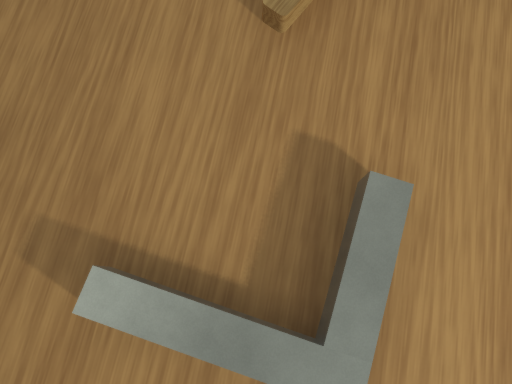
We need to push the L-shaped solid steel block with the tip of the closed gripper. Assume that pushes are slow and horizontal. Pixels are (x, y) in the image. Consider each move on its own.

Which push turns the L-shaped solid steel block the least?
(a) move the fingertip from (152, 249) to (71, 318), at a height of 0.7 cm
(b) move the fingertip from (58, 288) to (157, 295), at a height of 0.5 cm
(b)

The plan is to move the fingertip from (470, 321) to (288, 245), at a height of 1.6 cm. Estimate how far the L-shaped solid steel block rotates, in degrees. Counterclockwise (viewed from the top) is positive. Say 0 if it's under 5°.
22

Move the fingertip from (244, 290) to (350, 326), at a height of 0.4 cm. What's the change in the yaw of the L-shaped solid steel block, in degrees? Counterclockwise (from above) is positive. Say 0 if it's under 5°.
0
